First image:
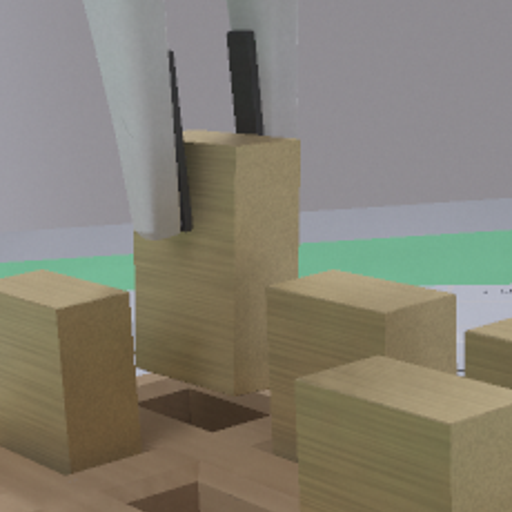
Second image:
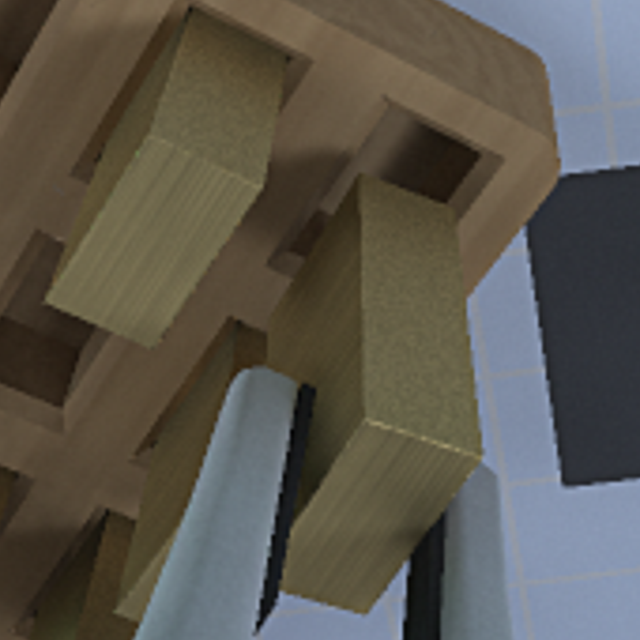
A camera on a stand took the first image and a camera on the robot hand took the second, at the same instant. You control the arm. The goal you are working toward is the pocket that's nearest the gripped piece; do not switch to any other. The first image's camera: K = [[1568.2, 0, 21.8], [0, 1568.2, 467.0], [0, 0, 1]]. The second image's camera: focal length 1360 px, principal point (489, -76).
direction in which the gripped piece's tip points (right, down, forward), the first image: [0.03, 0.95, 0.29]
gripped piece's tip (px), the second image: (360, 263)
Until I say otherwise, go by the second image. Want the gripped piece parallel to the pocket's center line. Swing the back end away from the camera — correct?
no
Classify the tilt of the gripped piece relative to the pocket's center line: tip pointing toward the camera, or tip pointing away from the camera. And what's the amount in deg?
2° toward
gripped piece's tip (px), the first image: (213, 375)
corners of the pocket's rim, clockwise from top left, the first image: (123, 394), (188, 376), (282, 406), (214, 426)
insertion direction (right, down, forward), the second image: [-0.04, -0.42, 0.91]
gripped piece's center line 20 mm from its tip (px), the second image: (363, 391)
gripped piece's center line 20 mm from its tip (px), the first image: (214, 247)
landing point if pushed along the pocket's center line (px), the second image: (362, 236)
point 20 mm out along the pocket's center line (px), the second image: (376, 327)
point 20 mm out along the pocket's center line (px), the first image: (193, 276)
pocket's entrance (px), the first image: (200, 400)
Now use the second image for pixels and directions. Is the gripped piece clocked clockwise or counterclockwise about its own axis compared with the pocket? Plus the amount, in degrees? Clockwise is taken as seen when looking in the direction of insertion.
3° counterclockwise
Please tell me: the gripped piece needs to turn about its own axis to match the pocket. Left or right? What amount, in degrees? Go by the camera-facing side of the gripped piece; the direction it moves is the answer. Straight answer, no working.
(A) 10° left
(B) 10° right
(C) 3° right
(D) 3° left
C
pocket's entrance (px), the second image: (383, 213)
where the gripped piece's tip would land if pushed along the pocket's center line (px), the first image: (215, 406)
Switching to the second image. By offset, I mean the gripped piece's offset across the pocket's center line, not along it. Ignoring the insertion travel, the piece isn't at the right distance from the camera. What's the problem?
It's too far from the camera.
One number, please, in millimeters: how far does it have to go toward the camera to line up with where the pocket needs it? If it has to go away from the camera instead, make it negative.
+4 mm
